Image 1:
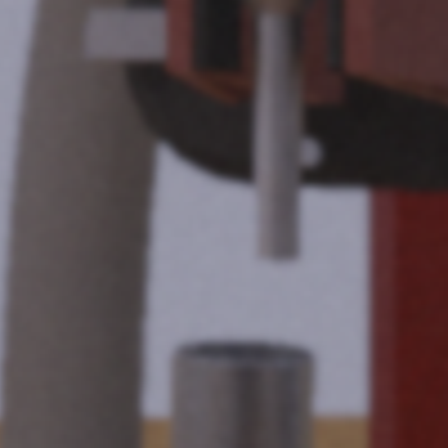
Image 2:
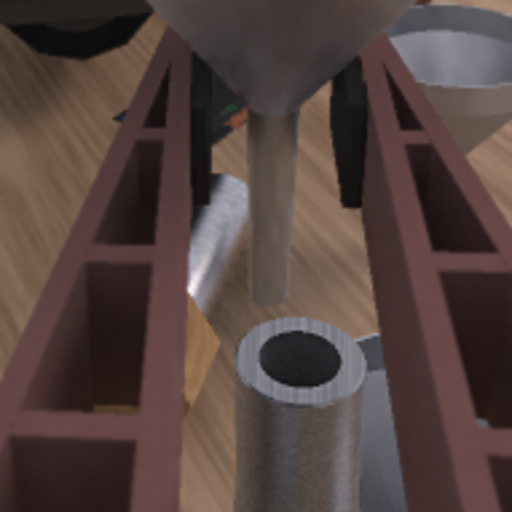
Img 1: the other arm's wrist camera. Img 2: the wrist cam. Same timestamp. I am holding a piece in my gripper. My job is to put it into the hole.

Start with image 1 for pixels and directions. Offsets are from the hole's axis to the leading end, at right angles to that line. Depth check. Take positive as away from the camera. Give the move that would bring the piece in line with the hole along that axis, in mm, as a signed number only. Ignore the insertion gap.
+0.8
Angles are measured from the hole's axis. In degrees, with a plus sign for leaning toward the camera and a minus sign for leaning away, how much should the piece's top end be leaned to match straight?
+2°
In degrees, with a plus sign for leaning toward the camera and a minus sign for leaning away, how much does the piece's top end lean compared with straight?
-2°
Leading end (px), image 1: (278, 259)
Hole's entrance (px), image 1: (243, 350)
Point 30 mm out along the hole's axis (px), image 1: (245, 112)
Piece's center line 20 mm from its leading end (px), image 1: (278, 100)
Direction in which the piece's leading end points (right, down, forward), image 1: [-0.01, 0.99, -0.12]
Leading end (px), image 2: (268, 292)
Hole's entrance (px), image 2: (299, 358)
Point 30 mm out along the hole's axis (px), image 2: (303, 179)
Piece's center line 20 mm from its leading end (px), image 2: (271, 172)
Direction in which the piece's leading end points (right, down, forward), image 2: [0.05, 0.88, 0.47]
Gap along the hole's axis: 11.6 mm
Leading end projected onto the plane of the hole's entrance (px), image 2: (267, 358)
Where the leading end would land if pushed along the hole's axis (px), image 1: (277, 352)
